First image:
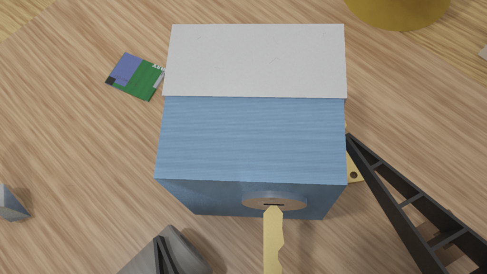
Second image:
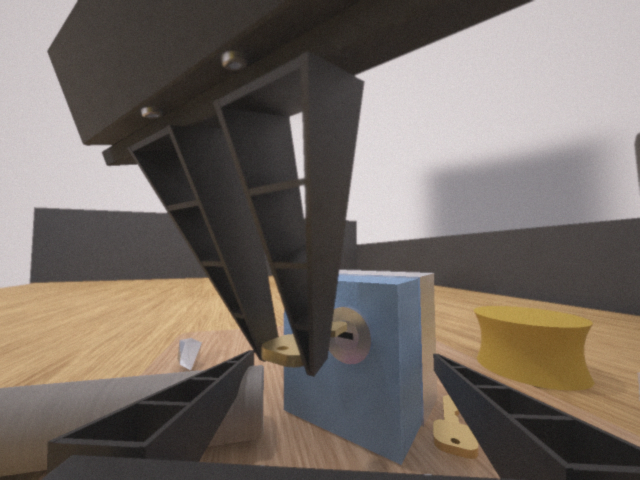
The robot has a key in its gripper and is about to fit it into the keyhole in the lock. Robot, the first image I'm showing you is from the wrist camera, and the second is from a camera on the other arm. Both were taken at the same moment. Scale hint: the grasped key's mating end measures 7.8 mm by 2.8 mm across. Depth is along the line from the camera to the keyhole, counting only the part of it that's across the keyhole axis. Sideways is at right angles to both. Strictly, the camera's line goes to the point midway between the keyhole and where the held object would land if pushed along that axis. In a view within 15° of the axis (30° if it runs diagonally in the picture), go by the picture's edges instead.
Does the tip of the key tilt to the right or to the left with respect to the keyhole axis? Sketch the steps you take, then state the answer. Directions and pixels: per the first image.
Tip at [273, 206]
20 mm back along its center line: [274, 260]
If it were straight, that would be at [272, 260]
The difference has a component of 2.2 px to the right
At about 2.75 px/mm, that's 2.2 / 2.75 = 0.8 mm
Its tail end leans asin(0.8 / 20) = 2° that way, so its tip points to the left
So: left
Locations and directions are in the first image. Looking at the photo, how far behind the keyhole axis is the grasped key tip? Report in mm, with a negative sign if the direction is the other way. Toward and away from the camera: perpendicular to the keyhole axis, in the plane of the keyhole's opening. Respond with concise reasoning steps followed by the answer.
The first image: tip at [273, 206], keyhole at [273, 204]
The second image: tip at [343, 324], keyhole at [345, 335]
Let g be the gap along the axis, d the offset away from the first image's camera, and s the offset to the right in the first image
s ≈ -0.1 mm
In the first image it looks 0.6 mm out along the axis: 0.98 g + 0.19 d = 0.6
In the second image it looks -4.5 mm across the axis (down is positive): 0.85 d + 0.52 s = -4.5
Solving: g = 1.6 mm, d = -5.2 mm
So: -5.2
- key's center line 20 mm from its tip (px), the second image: [320, 336]
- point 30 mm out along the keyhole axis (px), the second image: [305, 355]
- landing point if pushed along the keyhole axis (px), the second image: [345, 324]
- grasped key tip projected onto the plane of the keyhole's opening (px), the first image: [273, 201]
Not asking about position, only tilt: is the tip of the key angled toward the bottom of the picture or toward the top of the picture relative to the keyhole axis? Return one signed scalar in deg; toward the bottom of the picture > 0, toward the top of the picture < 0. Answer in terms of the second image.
-1
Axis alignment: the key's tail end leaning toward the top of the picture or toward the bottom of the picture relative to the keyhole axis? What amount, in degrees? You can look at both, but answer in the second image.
1 degree down
